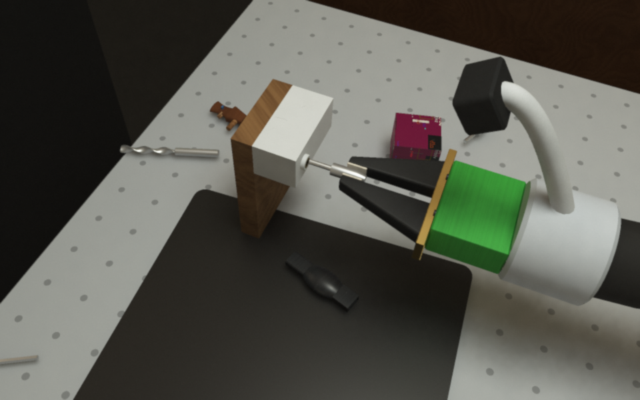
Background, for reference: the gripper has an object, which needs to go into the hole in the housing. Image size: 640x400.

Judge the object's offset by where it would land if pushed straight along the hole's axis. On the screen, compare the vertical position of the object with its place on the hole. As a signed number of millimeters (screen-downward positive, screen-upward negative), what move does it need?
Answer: +1.5 mm
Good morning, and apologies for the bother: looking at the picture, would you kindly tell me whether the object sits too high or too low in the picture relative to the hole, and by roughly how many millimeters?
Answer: Too high, by 1.5 mm
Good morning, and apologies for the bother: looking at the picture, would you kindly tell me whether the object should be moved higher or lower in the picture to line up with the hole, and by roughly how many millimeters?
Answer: Lower, by 1.5 mm
